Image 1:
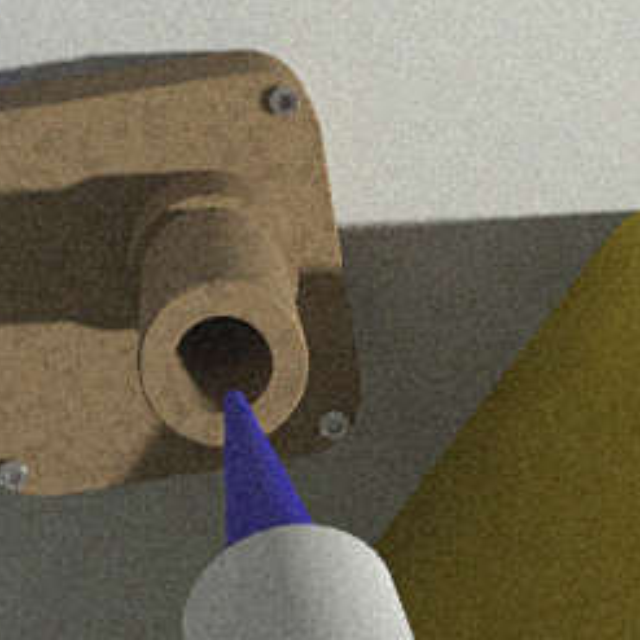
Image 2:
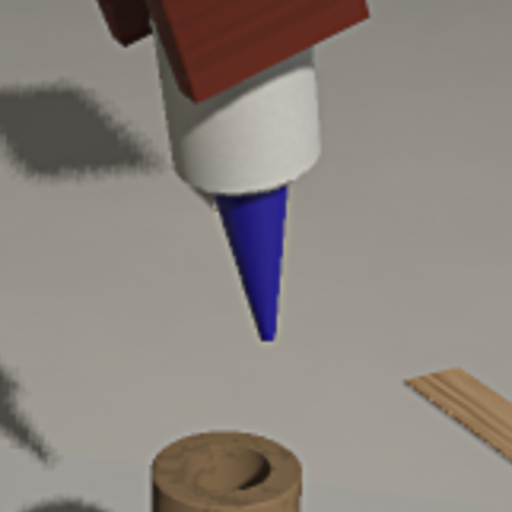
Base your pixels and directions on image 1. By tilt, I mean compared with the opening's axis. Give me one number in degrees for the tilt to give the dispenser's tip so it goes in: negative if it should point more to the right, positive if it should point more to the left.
-5°

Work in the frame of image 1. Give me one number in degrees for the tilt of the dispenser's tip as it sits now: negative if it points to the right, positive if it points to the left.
+5°

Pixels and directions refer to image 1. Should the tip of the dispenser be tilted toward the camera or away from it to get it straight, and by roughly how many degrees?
Away from the camera, 11°

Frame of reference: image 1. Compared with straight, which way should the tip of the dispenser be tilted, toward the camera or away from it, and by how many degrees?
Away from the camera, 11°

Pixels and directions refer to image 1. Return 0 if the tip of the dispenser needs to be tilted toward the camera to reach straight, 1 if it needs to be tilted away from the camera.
1

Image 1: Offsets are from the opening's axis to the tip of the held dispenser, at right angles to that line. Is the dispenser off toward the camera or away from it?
toward

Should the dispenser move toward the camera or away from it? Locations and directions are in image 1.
away

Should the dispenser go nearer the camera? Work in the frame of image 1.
No

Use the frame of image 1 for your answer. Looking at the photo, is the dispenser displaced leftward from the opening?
No
